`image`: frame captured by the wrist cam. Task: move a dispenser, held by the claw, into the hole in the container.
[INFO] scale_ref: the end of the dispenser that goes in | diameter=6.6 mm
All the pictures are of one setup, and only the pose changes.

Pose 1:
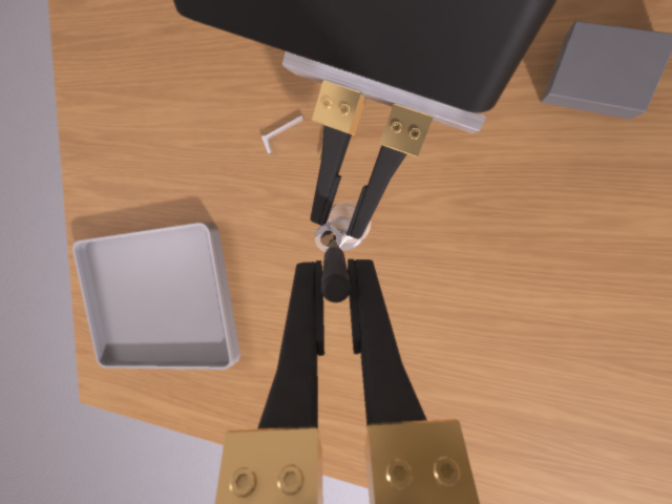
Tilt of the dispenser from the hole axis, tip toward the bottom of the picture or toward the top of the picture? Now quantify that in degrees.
down, 1°
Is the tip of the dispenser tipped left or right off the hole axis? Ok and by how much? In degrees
left, 12°

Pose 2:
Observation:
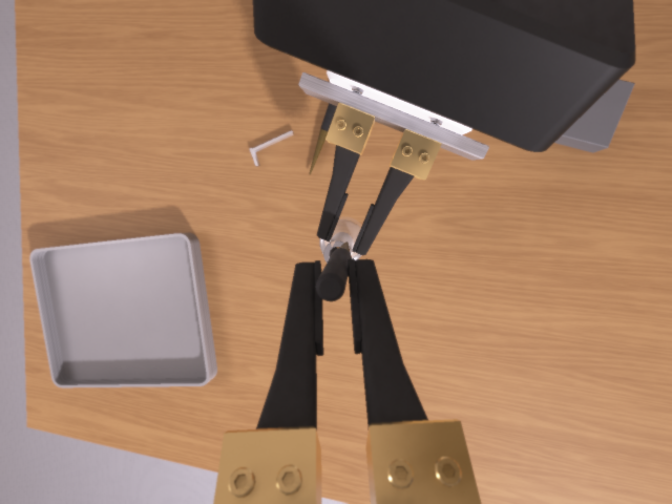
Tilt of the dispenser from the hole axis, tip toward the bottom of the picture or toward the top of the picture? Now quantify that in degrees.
0°
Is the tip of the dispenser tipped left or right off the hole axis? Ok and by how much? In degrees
0°

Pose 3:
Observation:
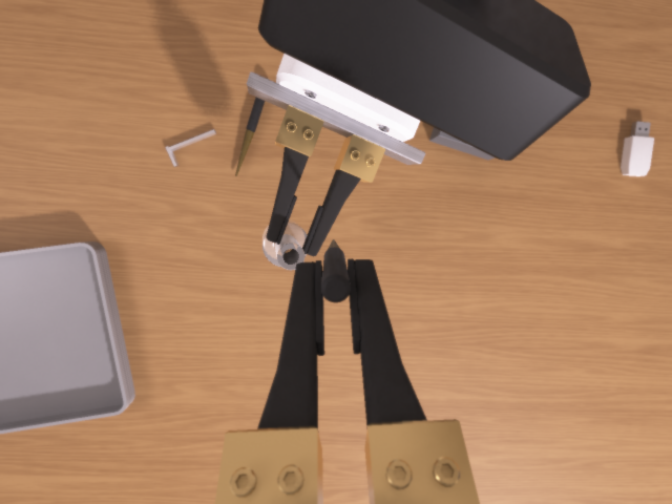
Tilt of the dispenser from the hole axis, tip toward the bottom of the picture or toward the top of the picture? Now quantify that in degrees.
up, 1°
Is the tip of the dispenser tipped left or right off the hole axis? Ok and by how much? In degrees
right, 10°

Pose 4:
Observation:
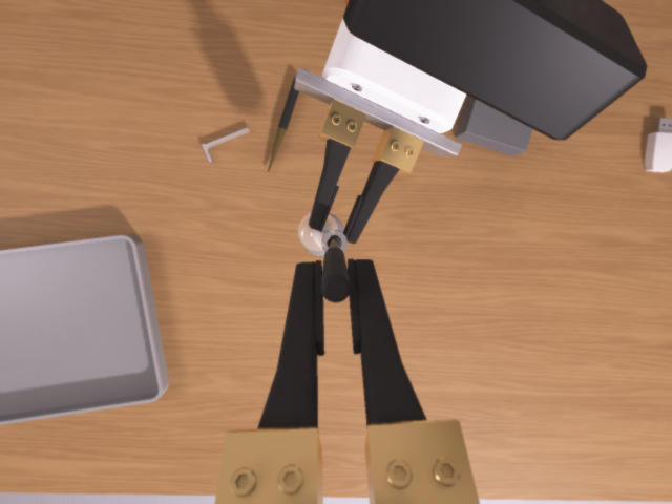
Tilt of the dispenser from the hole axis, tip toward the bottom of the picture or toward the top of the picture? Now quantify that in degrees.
up, 2°
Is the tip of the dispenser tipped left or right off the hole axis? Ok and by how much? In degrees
right, 9°

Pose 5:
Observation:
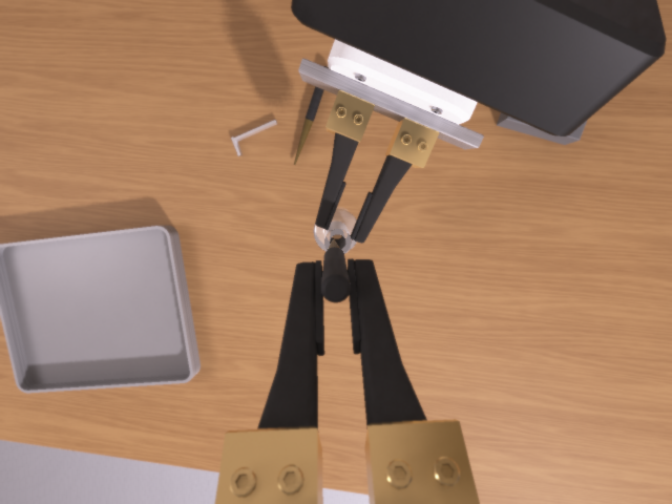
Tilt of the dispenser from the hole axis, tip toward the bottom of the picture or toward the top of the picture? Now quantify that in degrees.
0°
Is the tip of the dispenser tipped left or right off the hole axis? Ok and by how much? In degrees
0°

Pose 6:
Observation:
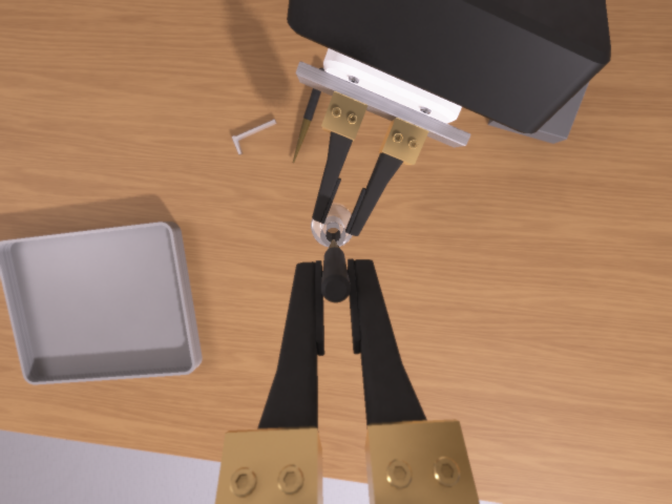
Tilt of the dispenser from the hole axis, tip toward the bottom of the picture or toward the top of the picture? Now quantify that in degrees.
0°
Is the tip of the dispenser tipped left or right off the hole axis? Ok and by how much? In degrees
0°

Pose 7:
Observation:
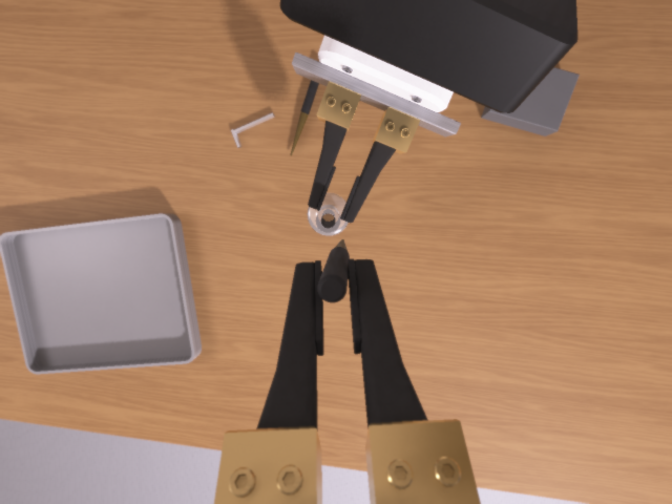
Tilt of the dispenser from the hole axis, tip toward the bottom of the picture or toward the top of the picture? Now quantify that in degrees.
0°
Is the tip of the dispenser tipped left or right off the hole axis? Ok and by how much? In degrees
right, 4°

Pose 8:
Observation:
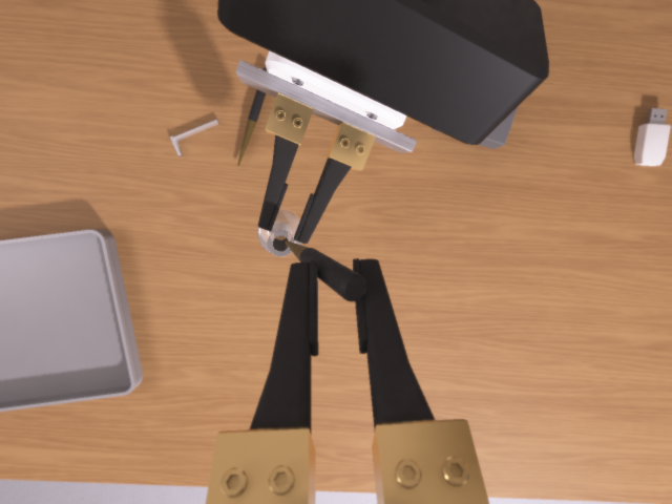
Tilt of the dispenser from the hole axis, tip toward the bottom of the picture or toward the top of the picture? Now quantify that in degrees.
0°
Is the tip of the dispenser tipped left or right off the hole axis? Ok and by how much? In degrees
left, 12°
